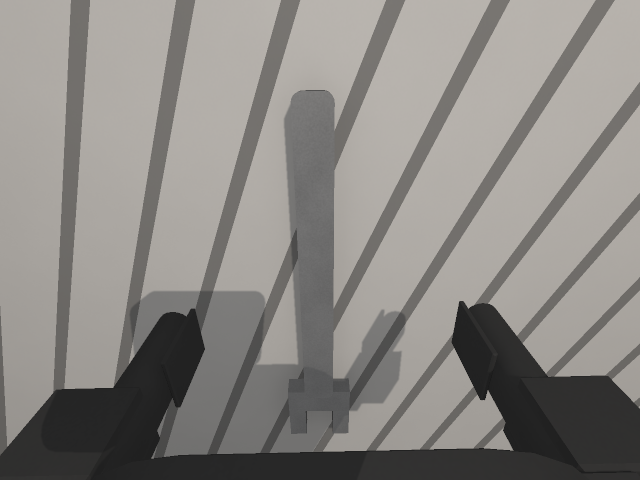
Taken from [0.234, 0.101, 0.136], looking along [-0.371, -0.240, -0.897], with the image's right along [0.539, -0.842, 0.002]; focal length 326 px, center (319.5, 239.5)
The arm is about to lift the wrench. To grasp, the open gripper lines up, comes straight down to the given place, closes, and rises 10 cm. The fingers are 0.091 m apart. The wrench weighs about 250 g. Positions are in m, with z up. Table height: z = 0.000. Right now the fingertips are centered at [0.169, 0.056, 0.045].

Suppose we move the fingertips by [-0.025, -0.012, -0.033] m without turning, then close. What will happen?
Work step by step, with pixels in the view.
Open fingertips: [224, 327] and [411, 322]
Their height above the table: 0.012 m
Way in: clear.
Between the pads: nothing. They close 0.003 m short of it.
Answer: The fingers miss it, and close on air.

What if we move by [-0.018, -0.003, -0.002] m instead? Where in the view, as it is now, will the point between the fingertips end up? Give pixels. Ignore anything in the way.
[306, 356]

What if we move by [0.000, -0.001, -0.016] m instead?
[327, 299]
